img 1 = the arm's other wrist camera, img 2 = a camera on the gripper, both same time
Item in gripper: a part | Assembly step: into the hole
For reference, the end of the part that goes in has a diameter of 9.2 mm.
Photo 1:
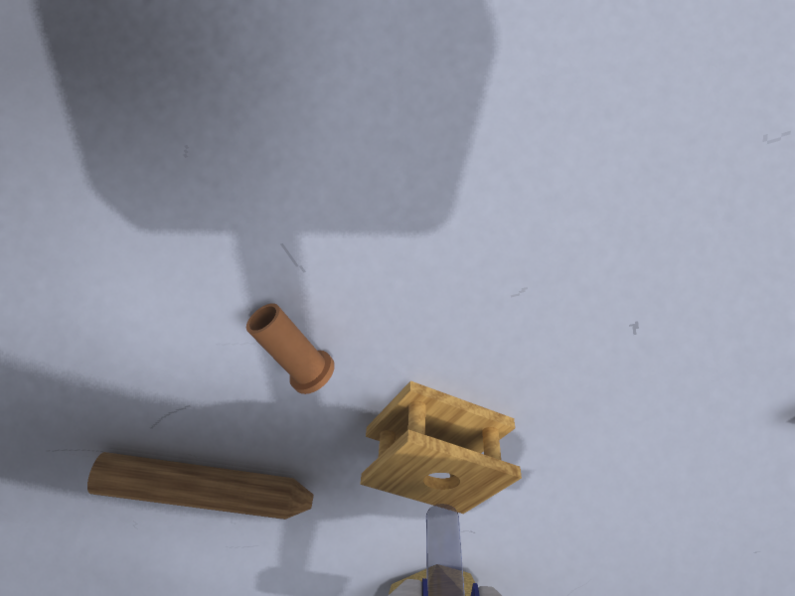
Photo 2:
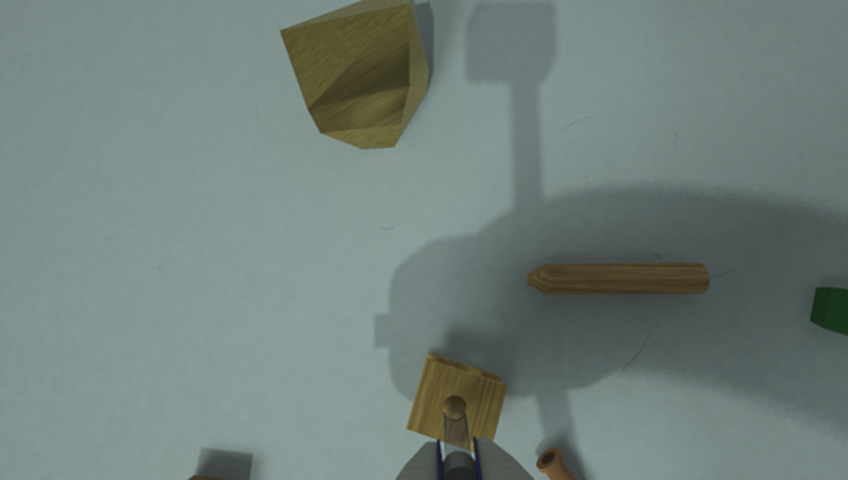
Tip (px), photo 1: (442, 513)
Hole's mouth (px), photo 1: (441, 481)
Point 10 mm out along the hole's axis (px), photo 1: (442, 515)
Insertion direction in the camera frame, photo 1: [0.06, -0.70, 0.71]
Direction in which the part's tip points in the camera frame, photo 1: [0.04, -0.53, 0.85]
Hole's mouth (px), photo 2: (454, 408)
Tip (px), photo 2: (454, 415)
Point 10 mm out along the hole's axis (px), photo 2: (455, 416)
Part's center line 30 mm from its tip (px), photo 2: (459, 467)
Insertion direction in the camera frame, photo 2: [0.07, 0.15, 0.99]
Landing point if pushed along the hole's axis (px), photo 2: (454, 408)
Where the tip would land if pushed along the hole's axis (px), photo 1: (442, 481)
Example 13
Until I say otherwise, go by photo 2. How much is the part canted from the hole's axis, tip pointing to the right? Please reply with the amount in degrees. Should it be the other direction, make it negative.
-1
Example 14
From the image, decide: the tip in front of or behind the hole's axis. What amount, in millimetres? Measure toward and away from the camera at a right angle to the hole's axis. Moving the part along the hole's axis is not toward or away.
0 mm
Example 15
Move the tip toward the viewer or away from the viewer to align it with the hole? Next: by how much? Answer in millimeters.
0 mm
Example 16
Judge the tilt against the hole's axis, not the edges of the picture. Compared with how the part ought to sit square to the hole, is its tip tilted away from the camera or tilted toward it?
Toward it
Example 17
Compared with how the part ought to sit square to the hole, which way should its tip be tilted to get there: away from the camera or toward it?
Away from the camera
